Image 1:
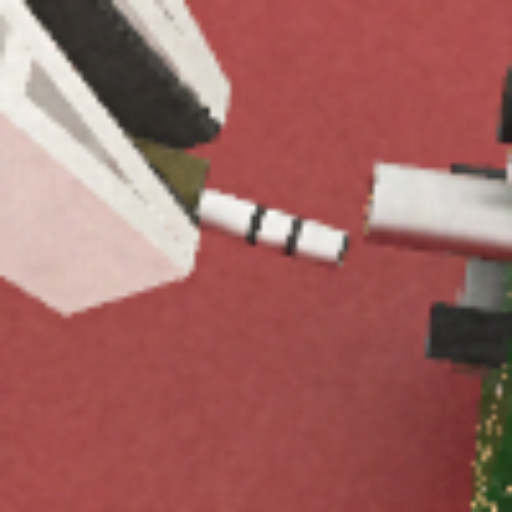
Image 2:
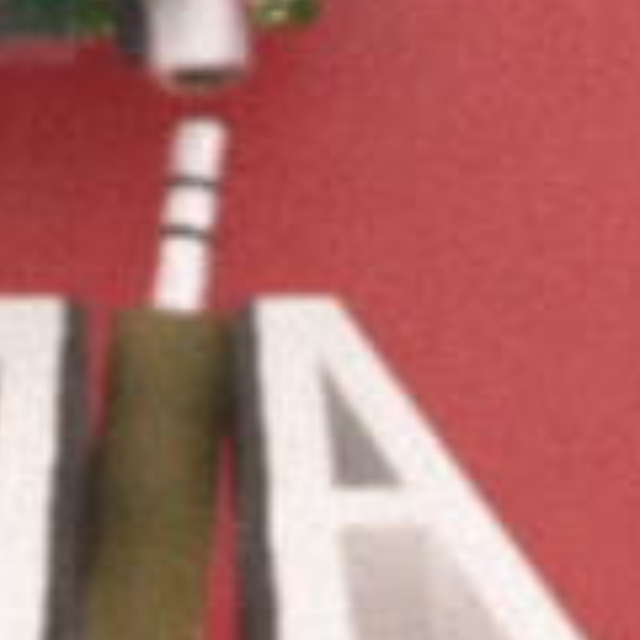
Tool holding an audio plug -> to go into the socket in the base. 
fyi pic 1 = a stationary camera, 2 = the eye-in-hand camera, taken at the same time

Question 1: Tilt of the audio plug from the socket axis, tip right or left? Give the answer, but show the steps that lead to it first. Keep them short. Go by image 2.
Tip at (201, 122)
30 mm back along its center line: (144, 559)
If it were straight, that would be at (230, 563)
The difference has a component of 84.7 px left
At about 15.3 px/mm, that's 84.7 / 15.3 = 5.5 mm
Its rear end leans asin(5.5 / 30) = 11° that way, so its tip points right
Answer: right
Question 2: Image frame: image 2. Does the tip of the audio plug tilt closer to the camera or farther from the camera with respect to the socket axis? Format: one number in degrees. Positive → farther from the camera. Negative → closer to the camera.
1
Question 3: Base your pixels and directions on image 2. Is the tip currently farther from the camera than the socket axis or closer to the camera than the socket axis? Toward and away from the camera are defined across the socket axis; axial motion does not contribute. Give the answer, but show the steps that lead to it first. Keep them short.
Image 2: tip at (201, 122), socket at (201, 76)
Image 1: tip at (345, 252), socket at (370, 202)
Let g be the gap along the axis, d the offset away from image 2's camera, and s the offset to the right in image 2
s ≈ -0.2 mm
In image 2 it looks 3.1 mm out along the axis: 0.96 g + 0.29 d = 3.1
In image 1 it looks 4.7 mm across the axis (down is positive): 0.69 d + 0.73 s = 4.7
Solving: g = 1.1 mm, d = 7.0 mm
Answer: farther
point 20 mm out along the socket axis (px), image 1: (142, 168)
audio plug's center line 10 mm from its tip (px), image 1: (237, 219)
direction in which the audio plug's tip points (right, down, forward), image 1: [0.93, 0.30, -0.21]
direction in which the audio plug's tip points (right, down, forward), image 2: [0.13, -0.96, 0.26]
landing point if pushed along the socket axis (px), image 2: (200, 106)
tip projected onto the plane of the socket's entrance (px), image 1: (358, 254)
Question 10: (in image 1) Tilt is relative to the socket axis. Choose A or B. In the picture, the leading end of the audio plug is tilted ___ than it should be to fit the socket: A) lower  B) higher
A
